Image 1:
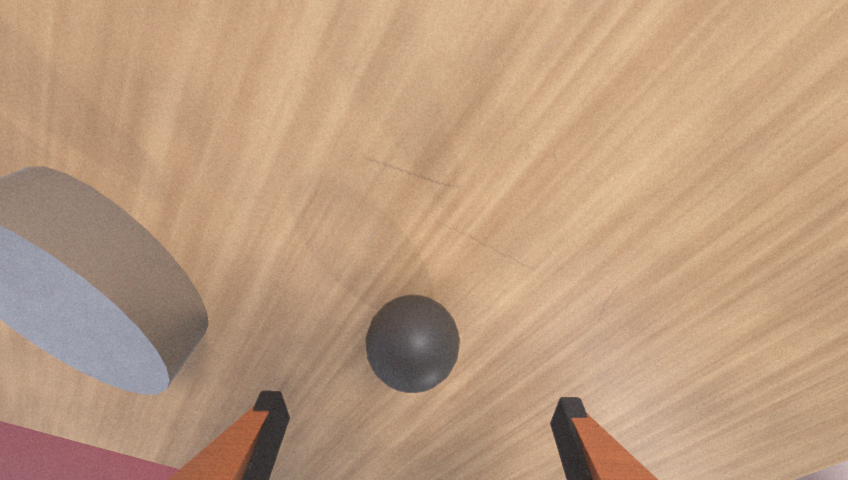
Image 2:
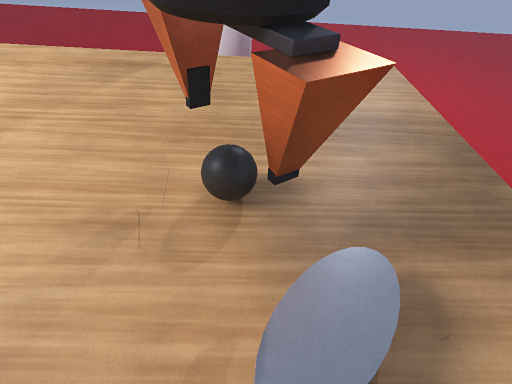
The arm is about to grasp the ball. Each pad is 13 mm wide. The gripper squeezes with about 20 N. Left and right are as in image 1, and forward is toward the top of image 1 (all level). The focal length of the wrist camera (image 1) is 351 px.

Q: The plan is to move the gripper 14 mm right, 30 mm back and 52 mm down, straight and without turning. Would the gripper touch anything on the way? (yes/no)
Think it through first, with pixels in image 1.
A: Path of the gripper's tip: (420, 407) to (451, 343)
Height above the table: 40 mm to -12 mm
After 47 mm, a finger hits the table at (540, 366).
Answer: yes

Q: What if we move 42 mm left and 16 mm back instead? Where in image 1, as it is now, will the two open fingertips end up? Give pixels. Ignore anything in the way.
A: (175, 429) and (423, 434)

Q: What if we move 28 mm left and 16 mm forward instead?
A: (181, 372) and (470, 378)
